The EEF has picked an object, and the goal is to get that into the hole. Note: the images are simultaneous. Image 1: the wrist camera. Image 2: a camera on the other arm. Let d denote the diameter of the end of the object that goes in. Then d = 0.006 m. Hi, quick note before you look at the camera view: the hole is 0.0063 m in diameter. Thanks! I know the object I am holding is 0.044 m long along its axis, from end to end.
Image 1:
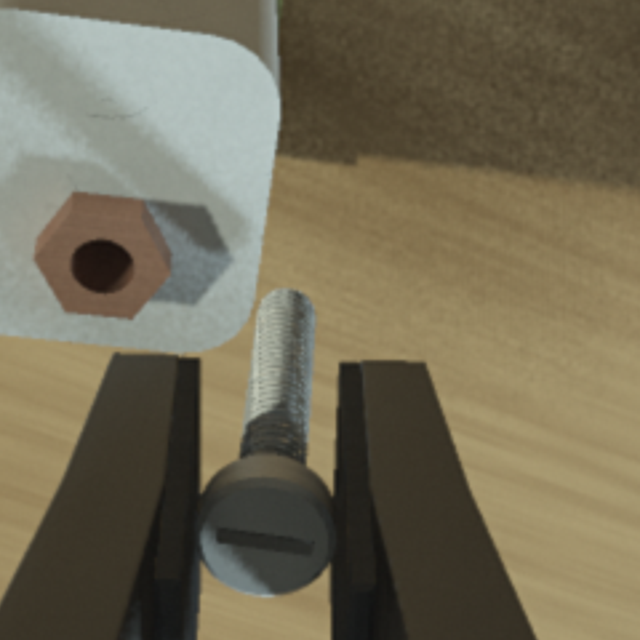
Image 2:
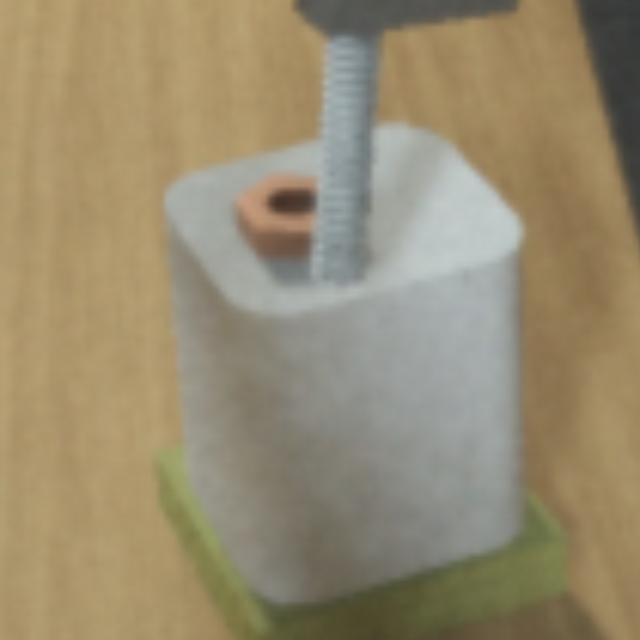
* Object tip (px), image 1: (286, 313)
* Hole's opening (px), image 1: (102, 266)
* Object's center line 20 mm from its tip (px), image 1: (278, 405)
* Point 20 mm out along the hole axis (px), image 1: (89, 385)
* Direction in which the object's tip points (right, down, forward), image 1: [-0.01, -0.54, 0.84]
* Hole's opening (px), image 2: (293, 202)
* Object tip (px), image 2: (338, 276)
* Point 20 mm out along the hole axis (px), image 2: (283, 46)
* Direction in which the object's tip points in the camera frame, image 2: [-0.05, 0.95, 0.31]
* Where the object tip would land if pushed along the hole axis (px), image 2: (339, 289)
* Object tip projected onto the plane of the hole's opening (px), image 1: (286, 304)
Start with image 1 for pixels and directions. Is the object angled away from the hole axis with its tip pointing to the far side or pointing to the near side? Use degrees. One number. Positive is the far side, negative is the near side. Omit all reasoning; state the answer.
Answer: 8.6
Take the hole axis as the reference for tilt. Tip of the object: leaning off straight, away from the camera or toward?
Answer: Away
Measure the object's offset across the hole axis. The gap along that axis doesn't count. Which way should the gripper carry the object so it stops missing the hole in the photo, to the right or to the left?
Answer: It should carry it to the left.
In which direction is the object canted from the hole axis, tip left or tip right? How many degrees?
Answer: 3.9° right
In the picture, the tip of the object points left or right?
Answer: right
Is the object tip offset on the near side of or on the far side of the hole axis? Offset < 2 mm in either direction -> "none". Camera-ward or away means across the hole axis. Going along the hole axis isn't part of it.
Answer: Far side
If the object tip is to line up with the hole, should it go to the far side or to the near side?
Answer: Near side
